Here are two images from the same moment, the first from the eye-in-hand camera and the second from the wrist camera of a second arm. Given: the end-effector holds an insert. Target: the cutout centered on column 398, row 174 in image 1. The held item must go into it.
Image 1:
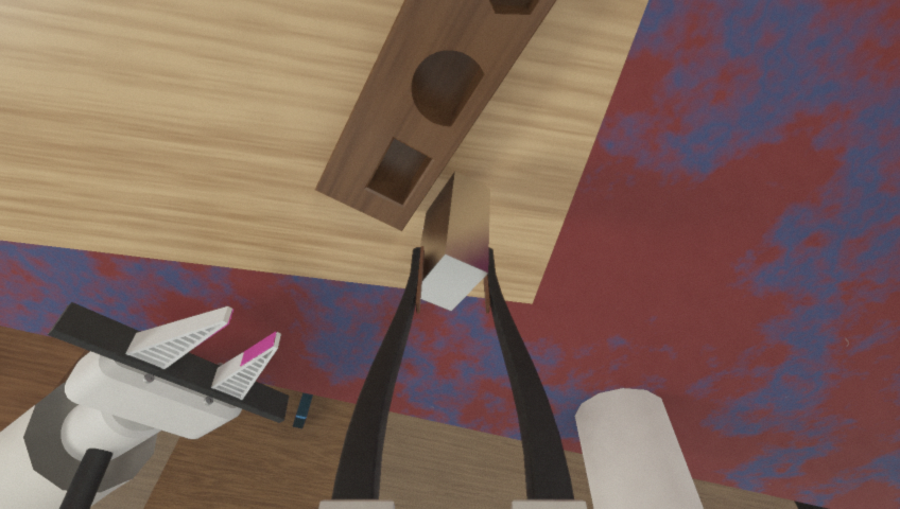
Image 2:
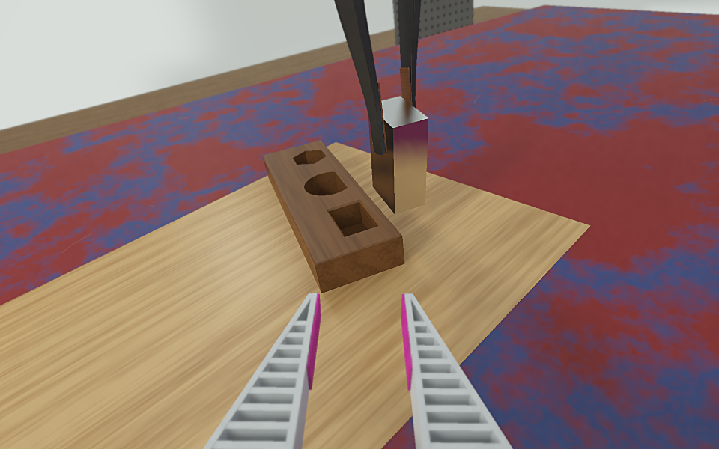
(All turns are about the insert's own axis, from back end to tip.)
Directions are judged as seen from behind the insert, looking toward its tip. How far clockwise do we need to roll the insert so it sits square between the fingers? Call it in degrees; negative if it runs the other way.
-29
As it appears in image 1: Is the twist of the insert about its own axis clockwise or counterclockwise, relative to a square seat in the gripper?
Clockwise
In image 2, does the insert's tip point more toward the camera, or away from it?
Away
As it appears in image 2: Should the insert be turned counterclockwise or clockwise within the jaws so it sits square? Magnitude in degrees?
29° counterclockwise
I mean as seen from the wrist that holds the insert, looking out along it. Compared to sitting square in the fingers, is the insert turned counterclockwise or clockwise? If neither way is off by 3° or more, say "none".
Clockwise
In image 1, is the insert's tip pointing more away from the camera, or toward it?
Away
